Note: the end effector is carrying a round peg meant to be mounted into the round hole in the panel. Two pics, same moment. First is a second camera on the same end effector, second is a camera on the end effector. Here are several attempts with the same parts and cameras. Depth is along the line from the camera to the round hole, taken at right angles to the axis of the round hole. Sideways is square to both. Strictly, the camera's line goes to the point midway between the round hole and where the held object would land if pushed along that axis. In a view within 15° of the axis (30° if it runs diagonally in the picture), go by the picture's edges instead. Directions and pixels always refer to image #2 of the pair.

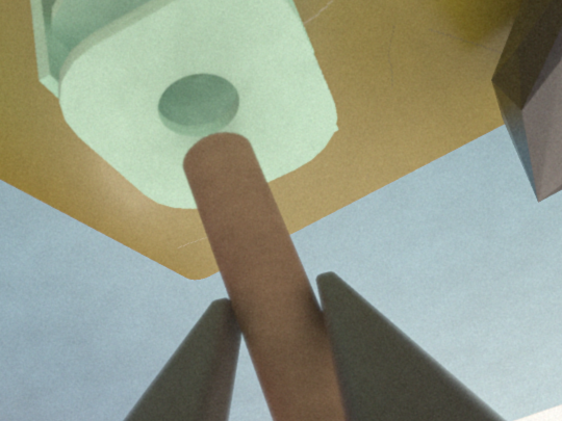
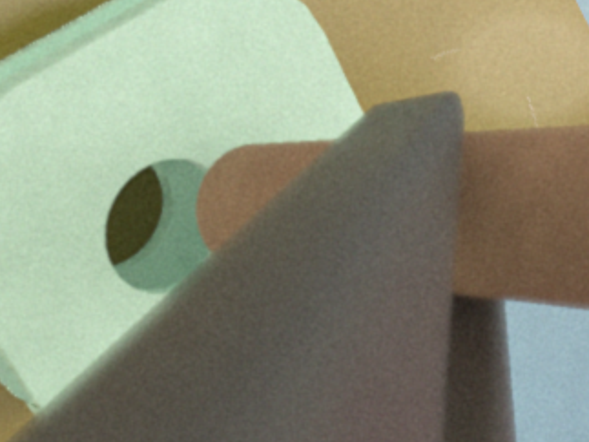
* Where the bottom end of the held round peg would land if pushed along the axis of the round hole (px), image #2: x=222, y=199

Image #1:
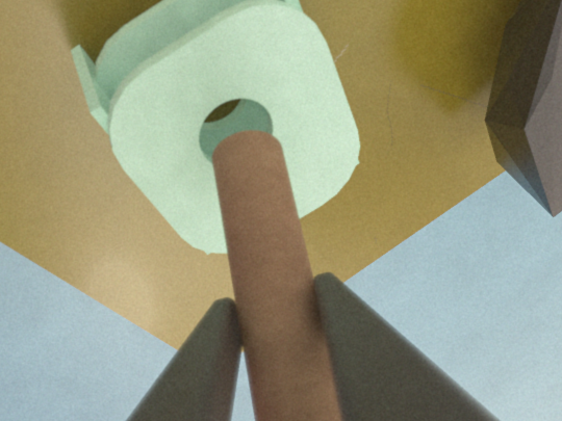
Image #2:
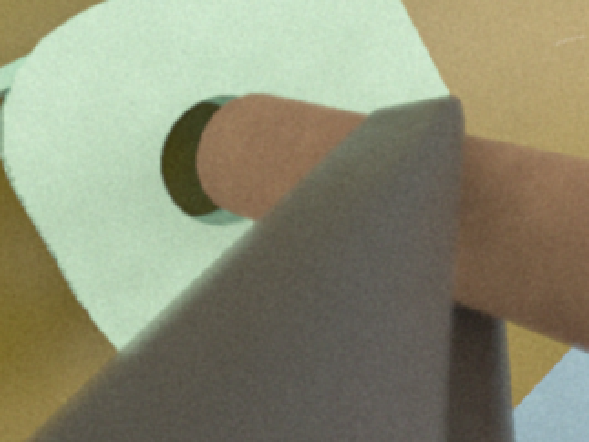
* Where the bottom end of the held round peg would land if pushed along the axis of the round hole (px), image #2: x=240, y=151

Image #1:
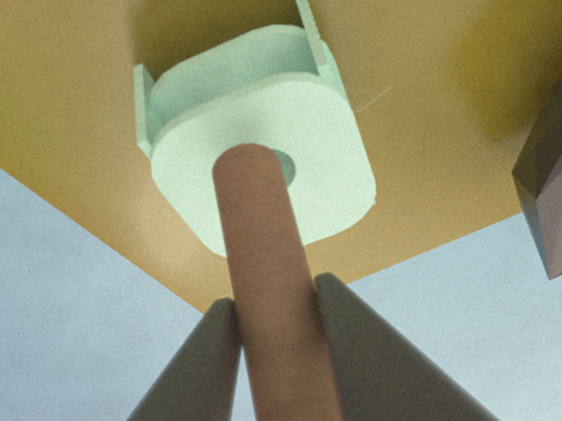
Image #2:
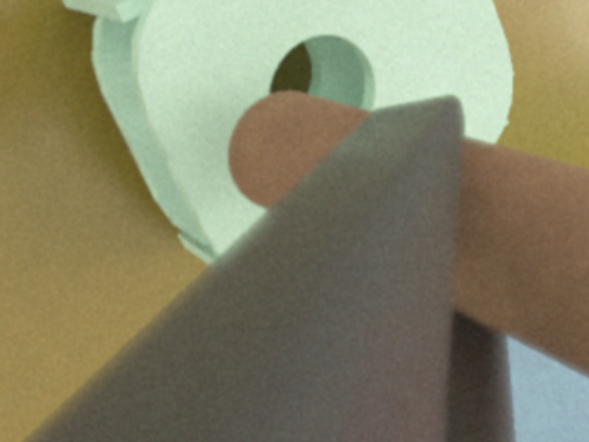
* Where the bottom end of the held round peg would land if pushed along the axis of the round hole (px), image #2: x=257, y=138

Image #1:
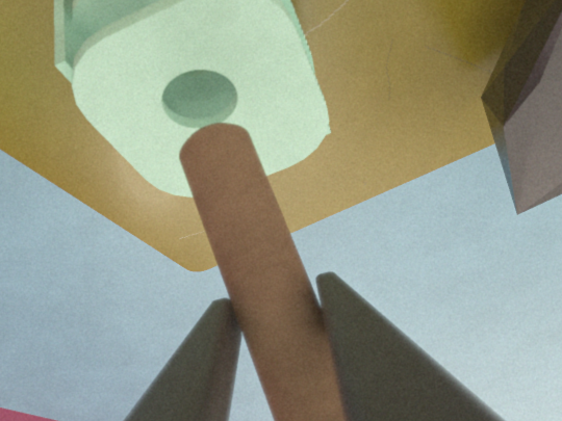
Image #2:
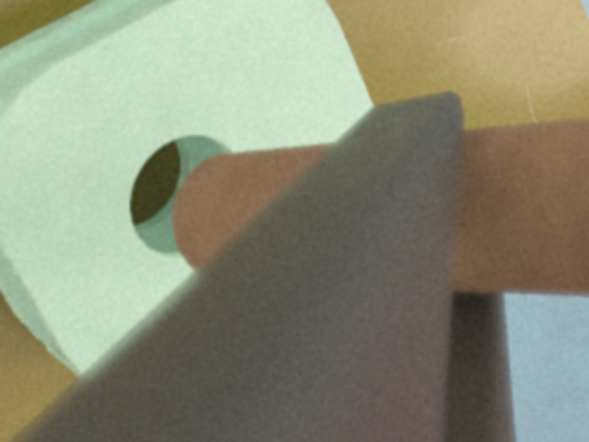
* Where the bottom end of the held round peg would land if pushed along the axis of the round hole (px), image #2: x=166, y=193
